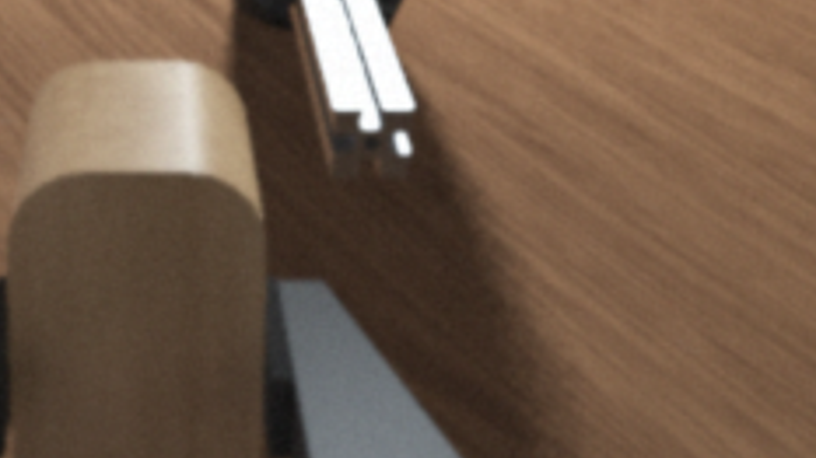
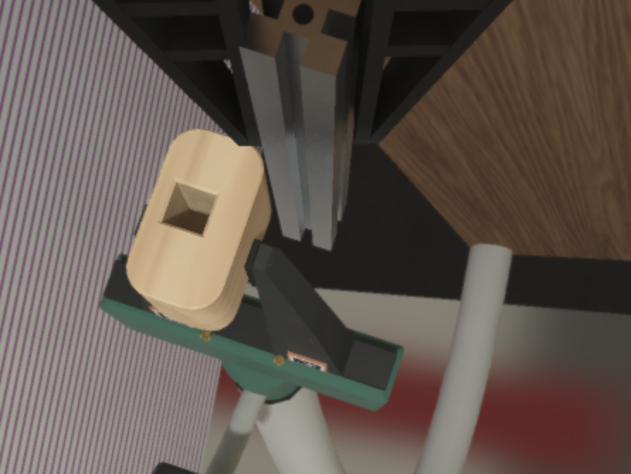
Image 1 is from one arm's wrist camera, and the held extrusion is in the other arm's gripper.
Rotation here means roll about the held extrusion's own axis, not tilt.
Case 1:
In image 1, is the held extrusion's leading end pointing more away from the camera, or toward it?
Toward
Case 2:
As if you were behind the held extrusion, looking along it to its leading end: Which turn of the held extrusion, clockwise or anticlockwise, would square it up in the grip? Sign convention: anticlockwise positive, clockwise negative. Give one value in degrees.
+19
